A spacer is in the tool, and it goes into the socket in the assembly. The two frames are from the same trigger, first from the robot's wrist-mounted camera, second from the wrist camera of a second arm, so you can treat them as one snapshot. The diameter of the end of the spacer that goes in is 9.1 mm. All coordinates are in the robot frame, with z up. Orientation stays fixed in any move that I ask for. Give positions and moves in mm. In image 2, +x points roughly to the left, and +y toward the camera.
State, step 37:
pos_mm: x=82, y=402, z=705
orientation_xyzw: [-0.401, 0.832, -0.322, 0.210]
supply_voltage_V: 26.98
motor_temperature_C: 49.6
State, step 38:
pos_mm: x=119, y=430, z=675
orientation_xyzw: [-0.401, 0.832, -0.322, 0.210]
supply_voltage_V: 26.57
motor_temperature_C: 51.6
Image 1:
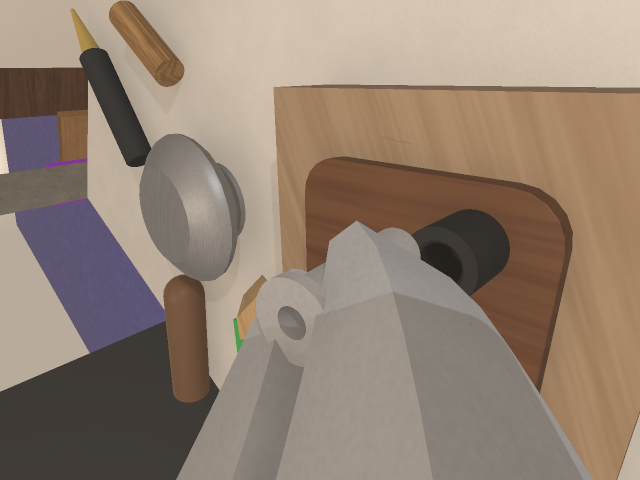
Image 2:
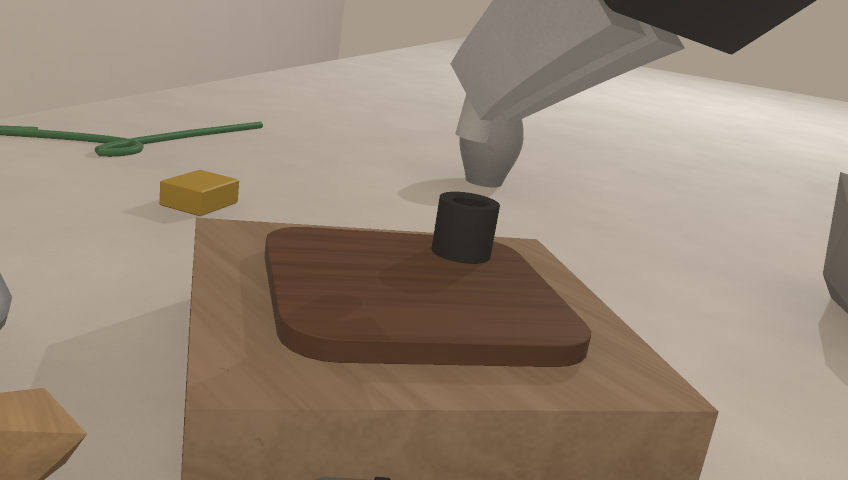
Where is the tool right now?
x=119, y=430, z=675
